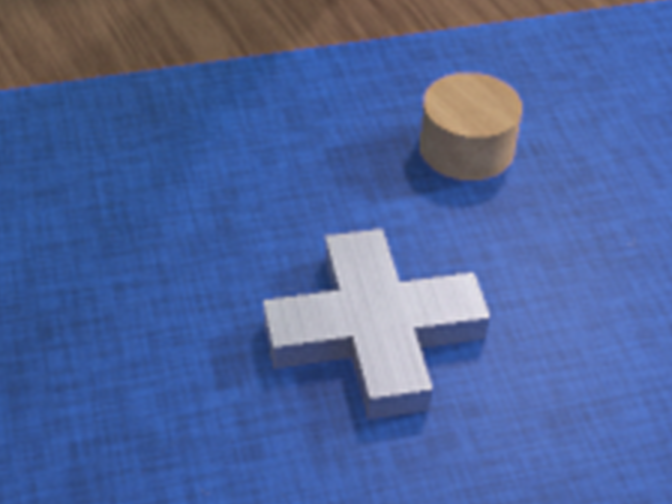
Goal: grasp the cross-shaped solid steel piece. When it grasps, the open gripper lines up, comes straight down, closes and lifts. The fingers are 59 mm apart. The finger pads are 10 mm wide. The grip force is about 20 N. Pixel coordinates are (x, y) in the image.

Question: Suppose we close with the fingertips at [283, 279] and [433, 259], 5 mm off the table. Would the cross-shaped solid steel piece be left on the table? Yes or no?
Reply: No
